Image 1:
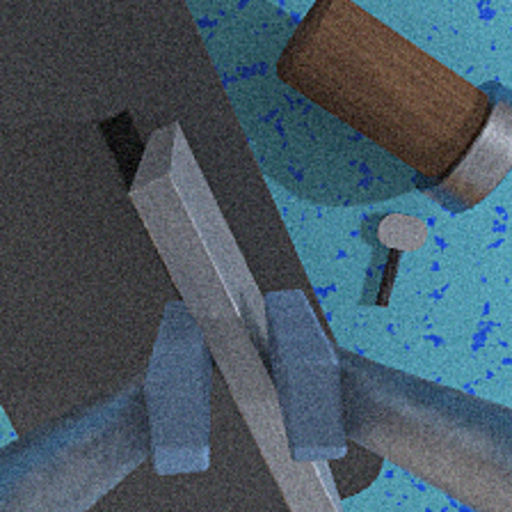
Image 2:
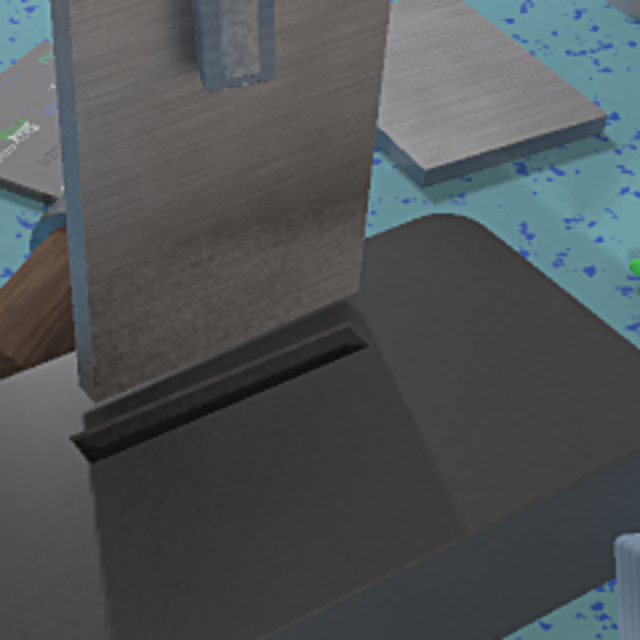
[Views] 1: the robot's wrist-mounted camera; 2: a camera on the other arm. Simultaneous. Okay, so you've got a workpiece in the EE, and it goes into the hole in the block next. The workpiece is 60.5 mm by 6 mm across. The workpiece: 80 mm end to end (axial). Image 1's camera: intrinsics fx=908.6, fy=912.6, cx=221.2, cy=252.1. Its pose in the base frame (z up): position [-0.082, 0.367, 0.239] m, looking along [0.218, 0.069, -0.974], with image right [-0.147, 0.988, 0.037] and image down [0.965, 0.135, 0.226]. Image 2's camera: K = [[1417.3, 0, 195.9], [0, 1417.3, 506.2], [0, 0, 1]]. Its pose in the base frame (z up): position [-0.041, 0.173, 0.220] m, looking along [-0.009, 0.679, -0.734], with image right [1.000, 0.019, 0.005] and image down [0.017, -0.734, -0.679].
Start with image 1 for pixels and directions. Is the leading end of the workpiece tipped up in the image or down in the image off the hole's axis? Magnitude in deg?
0°
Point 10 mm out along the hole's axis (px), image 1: [171, 253]
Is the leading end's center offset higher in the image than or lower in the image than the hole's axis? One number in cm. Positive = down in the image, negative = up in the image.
0.11
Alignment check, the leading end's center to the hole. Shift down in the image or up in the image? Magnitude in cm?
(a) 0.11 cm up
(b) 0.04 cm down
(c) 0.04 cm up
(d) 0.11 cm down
a
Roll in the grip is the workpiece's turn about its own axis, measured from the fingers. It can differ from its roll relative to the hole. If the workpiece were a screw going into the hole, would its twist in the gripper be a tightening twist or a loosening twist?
It would be a loosening twist of 20 degrees.
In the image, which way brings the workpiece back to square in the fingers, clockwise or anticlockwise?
clockwise
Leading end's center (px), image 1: [225, 250]
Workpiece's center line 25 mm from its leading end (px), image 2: [226, 230]
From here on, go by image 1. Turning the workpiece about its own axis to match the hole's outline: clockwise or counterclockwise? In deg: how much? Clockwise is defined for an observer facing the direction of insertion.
1° clockwise
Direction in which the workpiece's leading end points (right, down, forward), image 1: [-0.04, -0.23, 0.97]
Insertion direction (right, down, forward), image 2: [0.00, 0.68, 0.73]
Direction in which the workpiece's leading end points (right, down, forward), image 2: [0.00, 0.68, 0.73]
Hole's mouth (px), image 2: [226, 389]
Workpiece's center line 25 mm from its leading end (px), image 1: [230, 279]
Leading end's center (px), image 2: [223, 337]
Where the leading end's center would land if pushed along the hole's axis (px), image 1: [224, 247]
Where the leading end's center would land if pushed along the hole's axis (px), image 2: [223, 348]
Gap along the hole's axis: 0.26 cm
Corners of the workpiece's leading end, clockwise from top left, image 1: [151, 132], [176, 120], [293, 360], [270, 371]
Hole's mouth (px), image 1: [172, 243]
